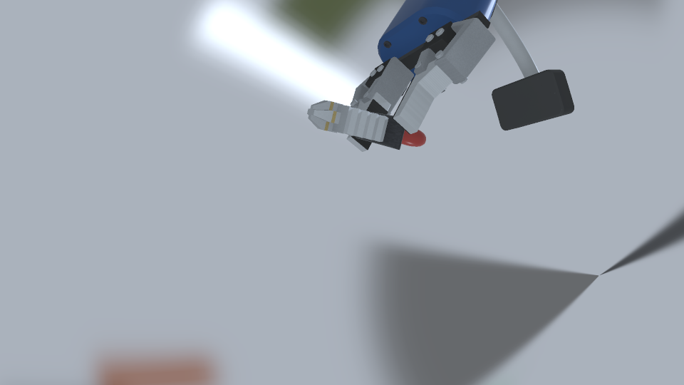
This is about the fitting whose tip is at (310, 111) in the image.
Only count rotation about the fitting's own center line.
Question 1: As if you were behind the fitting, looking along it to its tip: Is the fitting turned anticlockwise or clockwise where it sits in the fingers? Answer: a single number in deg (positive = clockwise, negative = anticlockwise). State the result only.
-22

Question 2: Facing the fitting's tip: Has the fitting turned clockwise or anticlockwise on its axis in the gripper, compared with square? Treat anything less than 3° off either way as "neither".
Clockwise

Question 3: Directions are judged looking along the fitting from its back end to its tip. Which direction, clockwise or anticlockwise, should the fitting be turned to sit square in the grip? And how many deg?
22° clockwise

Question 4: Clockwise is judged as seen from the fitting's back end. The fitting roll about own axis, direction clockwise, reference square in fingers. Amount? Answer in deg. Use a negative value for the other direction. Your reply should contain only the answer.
-22
